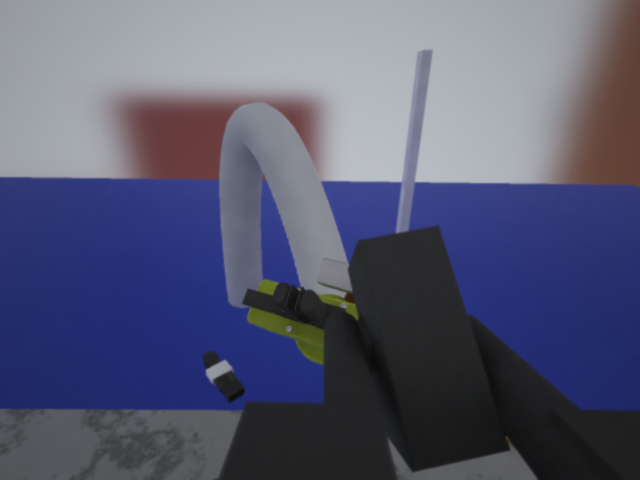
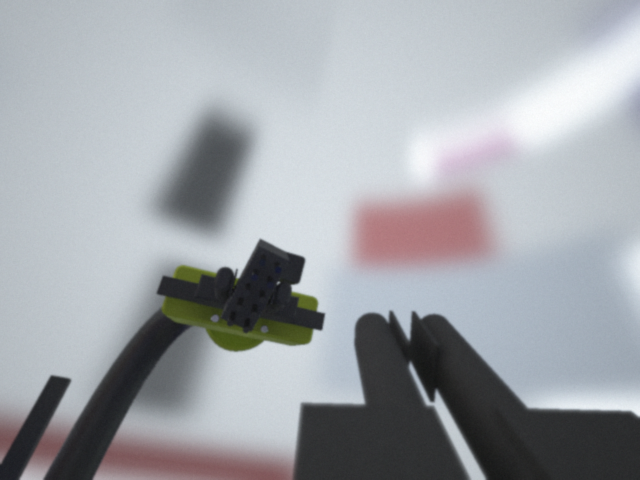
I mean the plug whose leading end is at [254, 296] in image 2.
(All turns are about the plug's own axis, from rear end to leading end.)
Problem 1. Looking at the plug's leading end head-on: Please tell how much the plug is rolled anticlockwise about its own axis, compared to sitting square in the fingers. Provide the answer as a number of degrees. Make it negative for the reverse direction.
-12
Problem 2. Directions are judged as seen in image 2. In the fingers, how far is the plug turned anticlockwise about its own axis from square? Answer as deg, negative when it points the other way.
-12
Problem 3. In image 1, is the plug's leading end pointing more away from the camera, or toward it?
away
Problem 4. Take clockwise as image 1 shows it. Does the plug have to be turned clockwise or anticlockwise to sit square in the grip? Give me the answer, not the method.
clockwise
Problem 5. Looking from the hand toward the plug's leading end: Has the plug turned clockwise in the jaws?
no
